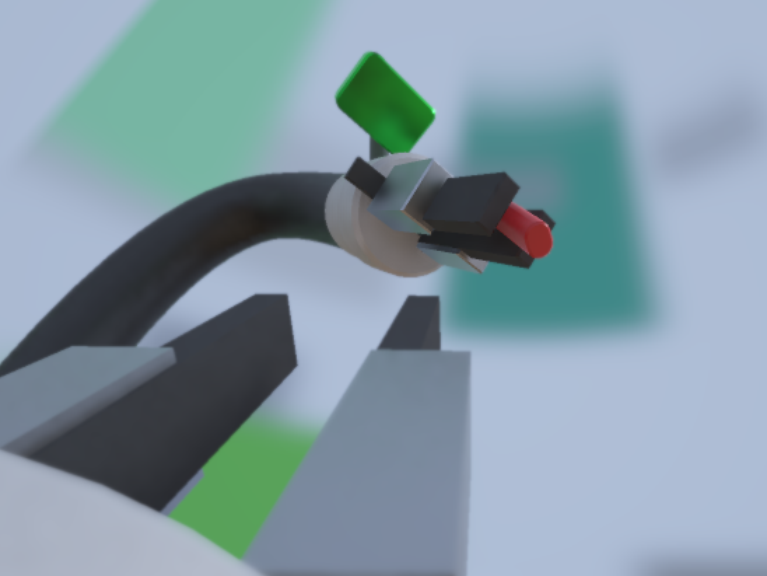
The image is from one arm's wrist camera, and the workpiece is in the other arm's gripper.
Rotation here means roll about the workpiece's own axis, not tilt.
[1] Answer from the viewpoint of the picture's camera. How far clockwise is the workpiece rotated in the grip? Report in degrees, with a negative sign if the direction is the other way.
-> +26

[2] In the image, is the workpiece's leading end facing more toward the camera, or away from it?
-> toward
